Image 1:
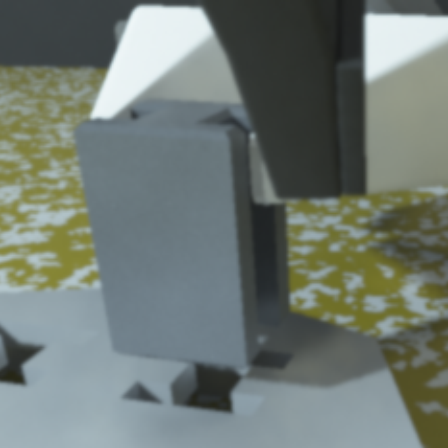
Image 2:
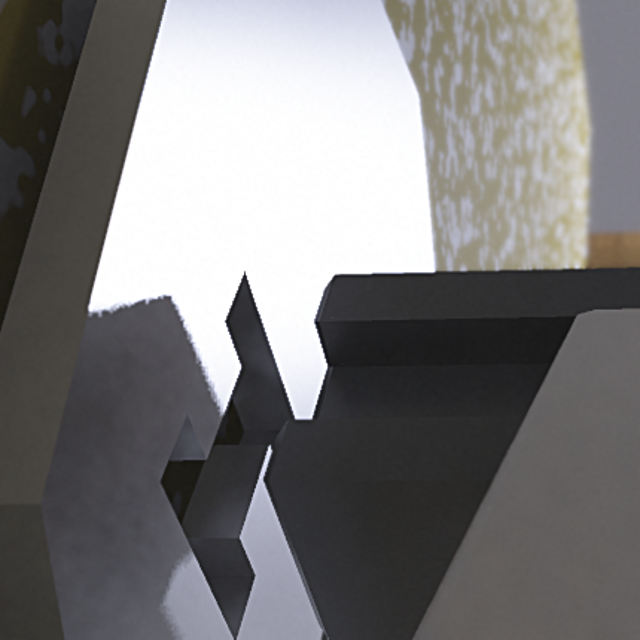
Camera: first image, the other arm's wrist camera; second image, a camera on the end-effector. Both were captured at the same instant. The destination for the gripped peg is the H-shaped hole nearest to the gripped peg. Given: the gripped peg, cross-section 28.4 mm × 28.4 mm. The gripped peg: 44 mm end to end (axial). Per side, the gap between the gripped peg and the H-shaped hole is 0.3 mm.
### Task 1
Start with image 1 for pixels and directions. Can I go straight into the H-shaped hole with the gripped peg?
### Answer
Yes. It's lined up and straight, so guide it straight in.

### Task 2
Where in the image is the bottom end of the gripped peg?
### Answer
(207, 335)

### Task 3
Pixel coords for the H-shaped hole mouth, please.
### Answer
(211, 375)

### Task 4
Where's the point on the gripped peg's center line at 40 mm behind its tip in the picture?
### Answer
(186, 137)

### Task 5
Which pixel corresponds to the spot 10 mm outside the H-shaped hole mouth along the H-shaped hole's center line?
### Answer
(207, 333)

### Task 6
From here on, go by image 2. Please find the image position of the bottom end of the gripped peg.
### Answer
(321, 452)

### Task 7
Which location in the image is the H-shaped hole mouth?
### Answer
(240, 451)

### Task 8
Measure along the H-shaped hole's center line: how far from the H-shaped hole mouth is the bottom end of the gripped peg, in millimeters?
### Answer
9 mm

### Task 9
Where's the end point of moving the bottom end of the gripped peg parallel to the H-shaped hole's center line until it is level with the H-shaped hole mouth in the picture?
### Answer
(240, 453)

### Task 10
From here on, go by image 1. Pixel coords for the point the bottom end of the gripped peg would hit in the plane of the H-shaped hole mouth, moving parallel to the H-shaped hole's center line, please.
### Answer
(211, 374)
